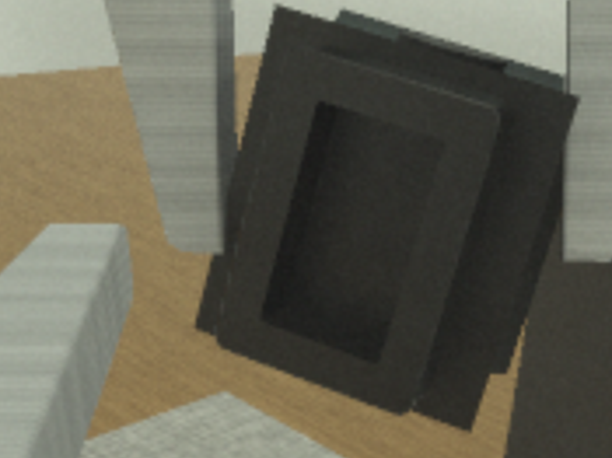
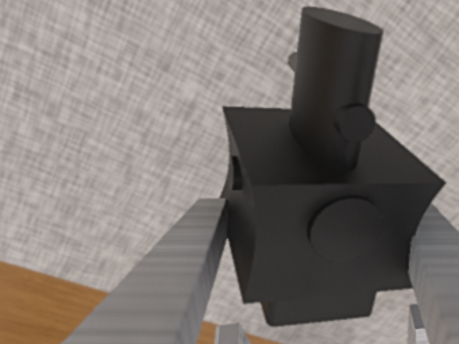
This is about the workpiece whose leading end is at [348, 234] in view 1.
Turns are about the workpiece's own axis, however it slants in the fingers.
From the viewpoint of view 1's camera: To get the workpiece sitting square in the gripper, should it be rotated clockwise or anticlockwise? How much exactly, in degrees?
anticlockwise, 17°
